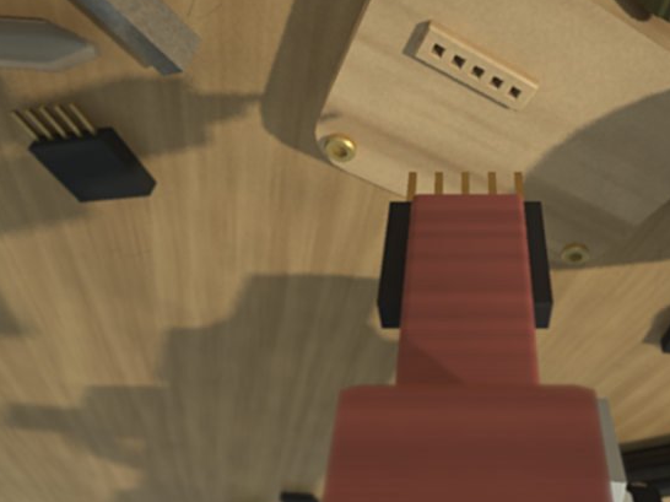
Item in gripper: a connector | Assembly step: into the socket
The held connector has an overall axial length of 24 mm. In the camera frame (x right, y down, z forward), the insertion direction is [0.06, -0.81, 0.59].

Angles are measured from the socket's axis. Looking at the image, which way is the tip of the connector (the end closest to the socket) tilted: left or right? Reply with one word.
left

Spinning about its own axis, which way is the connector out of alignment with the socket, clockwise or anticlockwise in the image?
It's out anticlockwise.

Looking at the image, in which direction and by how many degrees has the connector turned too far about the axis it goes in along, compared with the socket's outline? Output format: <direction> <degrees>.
counterclockwise 30

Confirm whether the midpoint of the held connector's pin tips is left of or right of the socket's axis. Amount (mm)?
0 mm

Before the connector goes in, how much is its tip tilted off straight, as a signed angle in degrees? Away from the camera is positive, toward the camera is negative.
+4°

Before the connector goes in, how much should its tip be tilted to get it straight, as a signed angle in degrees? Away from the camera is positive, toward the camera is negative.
-4°
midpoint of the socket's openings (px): (476, 72)
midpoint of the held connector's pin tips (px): (465, 175)
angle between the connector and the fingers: 0 degrees
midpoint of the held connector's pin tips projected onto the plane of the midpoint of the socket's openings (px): (475, 71)
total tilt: 5 degrees
